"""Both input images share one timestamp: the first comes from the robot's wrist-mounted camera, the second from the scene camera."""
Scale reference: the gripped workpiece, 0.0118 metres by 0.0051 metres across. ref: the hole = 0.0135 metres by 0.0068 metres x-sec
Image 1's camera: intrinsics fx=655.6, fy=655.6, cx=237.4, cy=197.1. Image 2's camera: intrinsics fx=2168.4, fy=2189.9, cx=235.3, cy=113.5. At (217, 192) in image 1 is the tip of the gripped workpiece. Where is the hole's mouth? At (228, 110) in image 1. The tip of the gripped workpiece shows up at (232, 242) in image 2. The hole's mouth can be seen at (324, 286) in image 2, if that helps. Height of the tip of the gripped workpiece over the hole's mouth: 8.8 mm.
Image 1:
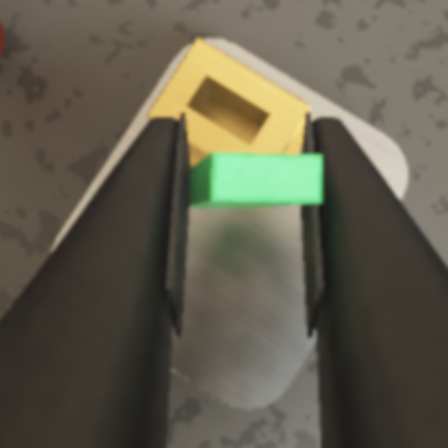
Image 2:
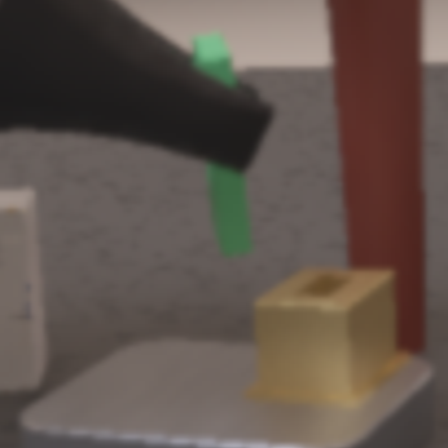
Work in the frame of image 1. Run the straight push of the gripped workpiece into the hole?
No. Swing the gripped workpiece's top 10.9° to the left and 4.3° toward the top of the picture, pivoting on its tip. Twist it 31.7° clockwise, as seen from its top. Shift the gripped workpiece 1.5 mm to the right and 15.6 mm toward the top of the picture. Then guide it straight in.
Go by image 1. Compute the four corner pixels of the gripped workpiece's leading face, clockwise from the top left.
(183, 177), (251, 179), (250, 206), (182, 204)
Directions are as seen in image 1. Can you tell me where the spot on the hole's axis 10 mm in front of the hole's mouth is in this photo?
(226, 94)
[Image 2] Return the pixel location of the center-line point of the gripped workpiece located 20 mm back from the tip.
(221, 135)
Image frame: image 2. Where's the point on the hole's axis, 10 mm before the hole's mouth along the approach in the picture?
(321, 229)
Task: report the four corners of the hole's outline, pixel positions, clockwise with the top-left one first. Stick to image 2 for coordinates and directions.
(292, 294), (320, 275), (356, 277), (328, 296)
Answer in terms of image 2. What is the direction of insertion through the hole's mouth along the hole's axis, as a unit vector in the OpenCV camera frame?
[0.06, 0.98, 0.17]
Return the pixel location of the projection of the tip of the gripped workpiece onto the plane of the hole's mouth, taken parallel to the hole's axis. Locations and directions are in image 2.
(235, 292)
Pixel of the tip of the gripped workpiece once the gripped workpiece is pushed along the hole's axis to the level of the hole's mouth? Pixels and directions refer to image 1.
(219, 198)
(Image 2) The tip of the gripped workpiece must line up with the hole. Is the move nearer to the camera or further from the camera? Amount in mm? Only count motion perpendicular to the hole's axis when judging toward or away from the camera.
1.0 mm further
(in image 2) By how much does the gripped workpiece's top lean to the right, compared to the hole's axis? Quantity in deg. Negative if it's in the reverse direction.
-2.5
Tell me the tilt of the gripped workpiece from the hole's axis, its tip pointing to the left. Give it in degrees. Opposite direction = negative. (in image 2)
-2.5
